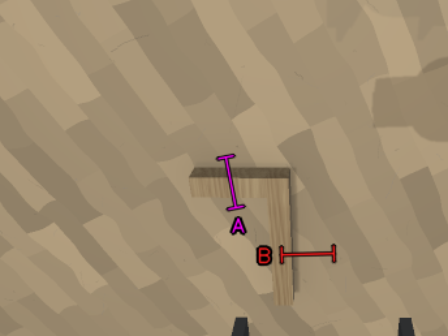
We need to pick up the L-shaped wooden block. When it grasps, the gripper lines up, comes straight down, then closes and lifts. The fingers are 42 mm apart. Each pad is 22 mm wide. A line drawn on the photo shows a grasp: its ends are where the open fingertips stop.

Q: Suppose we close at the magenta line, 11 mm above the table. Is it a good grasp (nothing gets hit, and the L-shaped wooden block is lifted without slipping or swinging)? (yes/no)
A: yes
